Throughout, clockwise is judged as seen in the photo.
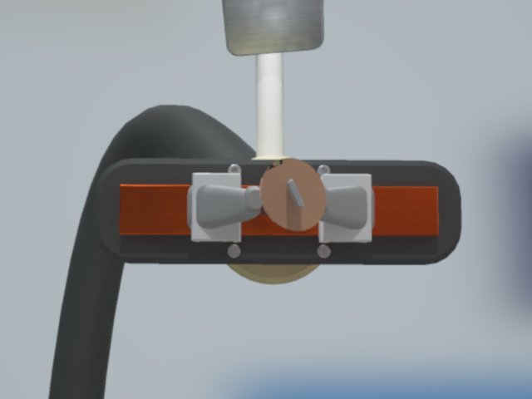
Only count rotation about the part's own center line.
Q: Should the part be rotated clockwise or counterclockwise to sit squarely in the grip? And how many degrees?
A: Clockwise, 25.4°
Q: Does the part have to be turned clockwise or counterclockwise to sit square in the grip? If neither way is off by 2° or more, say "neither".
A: Clockwise
